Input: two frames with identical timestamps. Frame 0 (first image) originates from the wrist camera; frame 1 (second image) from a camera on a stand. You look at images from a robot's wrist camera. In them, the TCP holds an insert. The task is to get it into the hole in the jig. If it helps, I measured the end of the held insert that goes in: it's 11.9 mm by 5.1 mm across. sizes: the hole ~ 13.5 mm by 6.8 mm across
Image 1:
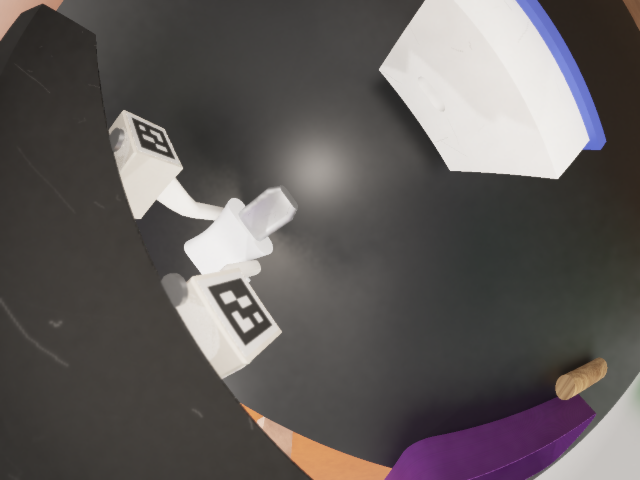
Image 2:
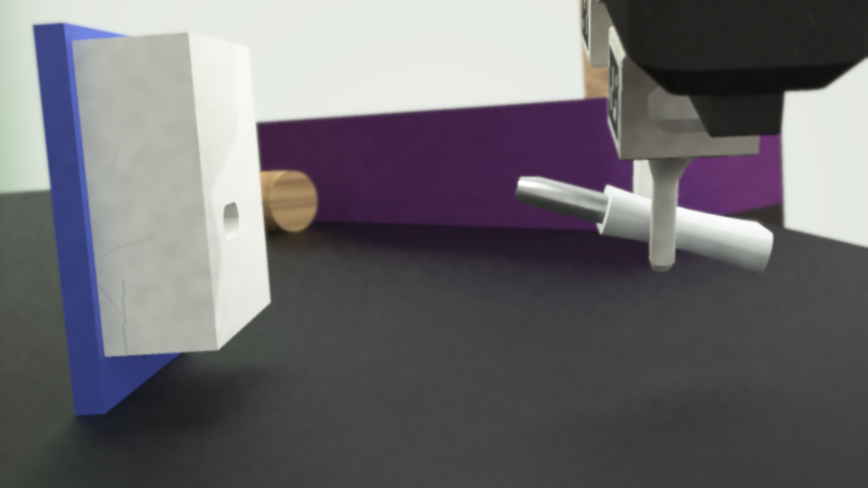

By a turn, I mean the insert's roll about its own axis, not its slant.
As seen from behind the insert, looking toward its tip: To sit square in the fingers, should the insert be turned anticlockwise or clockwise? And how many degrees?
Anticlockwise, 16.8°

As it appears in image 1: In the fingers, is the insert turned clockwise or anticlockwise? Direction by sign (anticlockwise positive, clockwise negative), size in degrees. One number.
+16.8

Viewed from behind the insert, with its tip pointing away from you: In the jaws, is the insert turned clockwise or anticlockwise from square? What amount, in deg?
Clockwise, 16.8°
